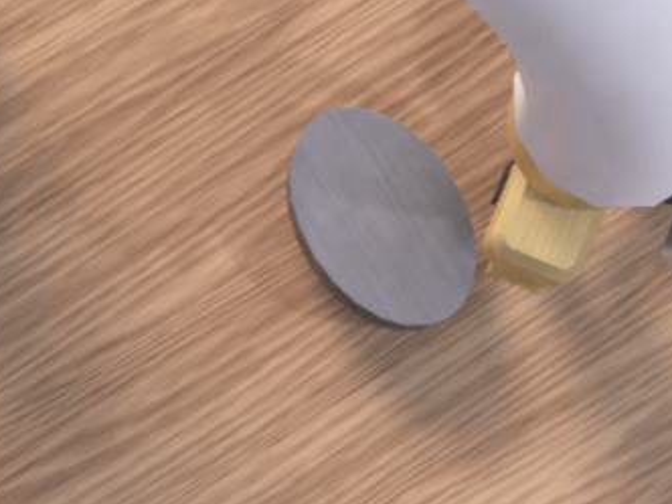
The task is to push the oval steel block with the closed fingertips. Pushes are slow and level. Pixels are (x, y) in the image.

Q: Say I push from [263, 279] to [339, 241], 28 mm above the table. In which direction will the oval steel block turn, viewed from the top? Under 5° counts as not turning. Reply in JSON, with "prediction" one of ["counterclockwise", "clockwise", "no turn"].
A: {"prediction": "no turn"}
